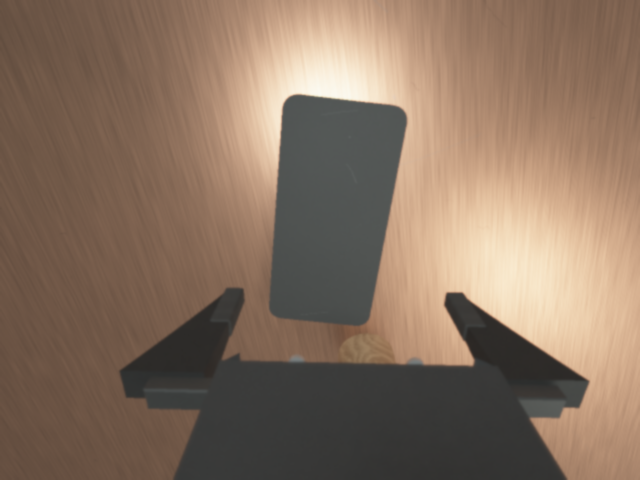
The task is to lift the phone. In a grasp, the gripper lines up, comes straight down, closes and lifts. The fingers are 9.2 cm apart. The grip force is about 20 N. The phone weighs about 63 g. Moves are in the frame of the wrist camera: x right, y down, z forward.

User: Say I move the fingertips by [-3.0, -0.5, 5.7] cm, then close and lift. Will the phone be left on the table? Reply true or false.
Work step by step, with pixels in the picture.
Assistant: Open fingertips: [215, 272] and [364, 275]
Their height above the table: 1.3 cm
Way in: clear.
Between the pads: nothing. They close 0.5 cm short of it.
Answer: true

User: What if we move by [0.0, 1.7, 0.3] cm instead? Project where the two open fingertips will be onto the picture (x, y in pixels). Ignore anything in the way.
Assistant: [246, 329] and [441, 333]

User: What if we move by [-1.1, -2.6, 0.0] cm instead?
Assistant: [220, 239] and [420, 242]

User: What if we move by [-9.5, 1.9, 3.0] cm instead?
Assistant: [81, 320] and [250, 324]

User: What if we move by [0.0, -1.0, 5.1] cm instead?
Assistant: [262, 266] and [415, 268]

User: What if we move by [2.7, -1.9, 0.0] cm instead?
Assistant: [303, 253] and [503, 256]

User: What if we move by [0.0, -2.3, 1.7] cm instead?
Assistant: [251, 245] and [433, 248]

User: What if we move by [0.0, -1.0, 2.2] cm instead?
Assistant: [253, 269] and [429, 273]

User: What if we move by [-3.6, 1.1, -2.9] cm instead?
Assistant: [134, 334] and [376, 339]
